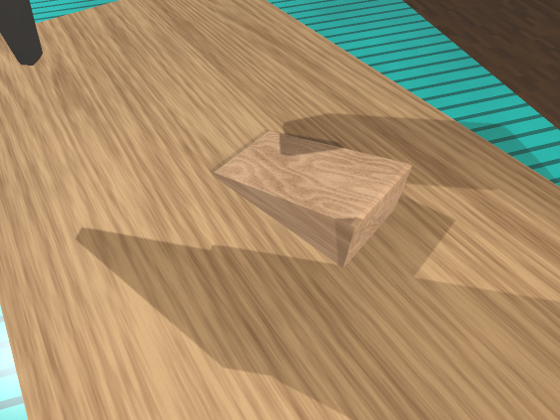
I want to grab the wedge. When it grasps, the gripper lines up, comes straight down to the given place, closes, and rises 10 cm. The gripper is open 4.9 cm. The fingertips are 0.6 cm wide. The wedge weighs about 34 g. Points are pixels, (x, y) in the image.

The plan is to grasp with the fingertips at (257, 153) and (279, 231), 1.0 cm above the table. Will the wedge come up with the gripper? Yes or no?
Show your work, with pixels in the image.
Way in: clear.
The fingers overlap it by 0.7 cm from their tips.
They meet a corner or a slope.
That's too steep for friction to hold.
Answer: No
